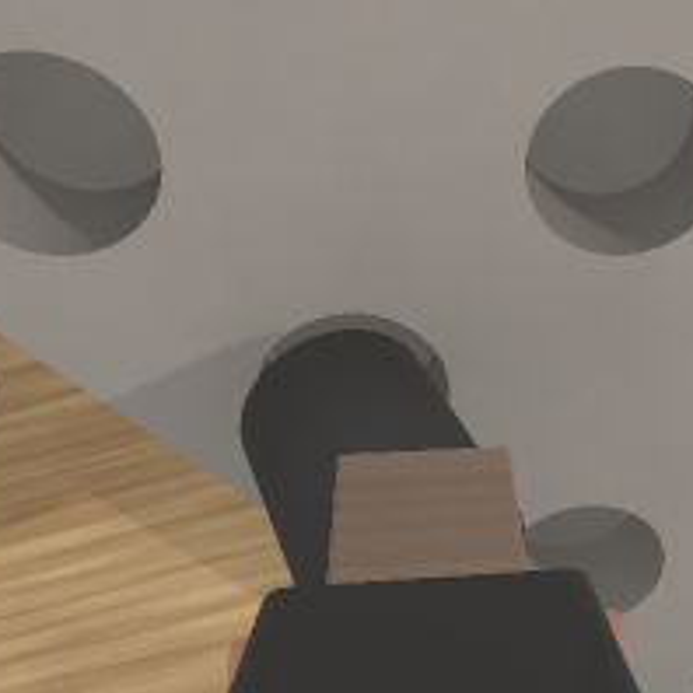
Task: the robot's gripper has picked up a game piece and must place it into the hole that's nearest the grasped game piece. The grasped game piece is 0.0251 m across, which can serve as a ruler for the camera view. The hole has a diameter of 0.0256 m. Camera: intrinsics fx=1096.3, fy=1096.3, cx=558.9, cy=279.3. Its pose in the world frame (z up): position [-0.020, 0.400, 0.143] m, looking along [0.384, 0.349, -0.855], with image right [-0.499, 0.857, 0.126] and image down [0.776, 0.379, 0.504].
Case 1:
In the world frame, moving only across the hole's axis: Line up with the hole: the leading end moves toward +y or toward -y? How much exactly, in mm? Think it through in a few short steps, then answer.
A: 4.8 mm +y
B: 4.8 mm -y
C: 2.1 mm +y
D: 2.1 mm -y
Move to the right ≈ 2.1 mm, along [-0.37, 0.93, 0.00]
Move further from the camera ≈ 0.4 mm, along [0.93, 0.37, 0.00]
y: 2.1 × 0.93 + 0.4 × 0.37 = 2.1 mm
Answer: C
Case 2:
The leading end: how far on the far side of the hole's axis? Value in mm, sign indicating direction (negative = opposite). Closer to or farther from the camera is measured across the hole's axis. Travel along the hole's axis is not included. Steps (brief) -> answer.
Leading end at [337, 412], hole at [354, 393]
Gap along the axis ≈ 4.8 mm
Pushed straight in, it lands at [338, 390]
Its miss has a component of 2.5 px nearer to the camera
Scale that way ≈ 6.05 px/mm
Offset = 2.5 / 6.05 = 0.4 mm
Answer: -0.4
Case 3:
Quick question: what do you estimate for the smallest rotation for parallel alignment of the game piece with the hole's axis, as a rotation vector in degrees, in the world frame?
[15, 11, 0]
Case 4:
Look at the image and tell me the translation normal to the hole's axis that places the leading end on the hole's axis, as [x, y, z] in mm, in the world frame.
[-0.4, 2.1, 0.0]
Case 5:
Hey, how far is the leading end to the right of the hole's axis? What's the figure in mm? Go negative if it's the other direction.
-2.1
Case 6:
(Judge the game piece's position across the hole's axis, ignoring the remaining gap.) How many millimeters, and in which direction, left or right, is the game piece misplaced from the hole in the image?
2.1 mm, left
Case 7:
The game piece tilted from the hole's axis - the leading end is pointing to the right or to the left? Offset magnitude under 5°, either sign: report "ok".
Left
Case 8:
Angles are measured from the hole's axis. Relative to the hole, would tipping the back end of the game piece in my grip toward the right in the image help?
No
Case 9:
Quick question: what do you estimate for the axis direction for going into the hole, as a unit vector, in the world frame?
[0.00, 0.00, -1.00]
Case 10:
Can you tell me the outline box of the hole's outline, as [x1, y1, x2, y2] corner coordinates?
[257, 314, 448, 467]
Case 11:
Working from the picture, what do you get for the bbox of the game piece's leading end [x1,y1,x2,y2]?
[243, 331, 423, 488]
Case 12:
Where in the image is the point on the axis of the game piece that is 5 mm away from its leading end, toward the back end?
[348, 433]
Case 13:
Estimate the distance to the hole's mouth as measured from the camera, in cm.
15.1 cm
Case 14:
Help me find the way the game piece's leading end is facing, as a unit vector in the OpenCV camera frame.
[-0.44, -0.43, 0.79]
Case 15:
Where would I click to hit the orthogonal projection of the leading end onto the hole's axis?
[353, 415]
